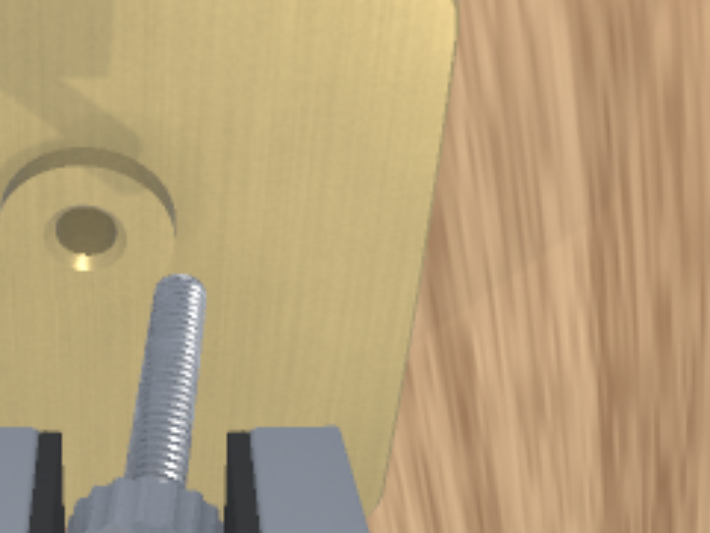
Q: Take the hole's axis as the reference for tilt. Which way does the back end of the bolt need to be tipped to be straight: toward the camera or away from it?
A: The back end needs to be tipped away from the camera.
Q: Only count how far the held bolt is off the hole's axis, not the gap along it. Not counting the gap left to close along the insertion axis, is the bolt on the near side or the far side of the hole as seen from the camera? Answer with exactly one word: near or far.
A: near
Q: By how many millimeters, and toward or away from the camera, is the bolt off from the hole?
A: 5.3 mm toward the camera.
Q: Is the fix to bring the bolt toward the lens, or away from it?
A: Away from the lens, 5.3 mm.
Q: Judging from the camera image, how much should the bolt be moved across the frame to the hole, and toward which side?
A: 11.4 mm toward the left
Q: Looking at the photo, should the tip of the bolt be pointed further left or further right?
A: It should be pointed further left.
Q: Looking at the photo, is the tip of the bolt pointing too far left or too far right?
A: It's pointing too far right.
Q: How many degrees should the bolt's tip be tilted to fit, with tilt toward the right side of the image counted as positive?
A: -4°
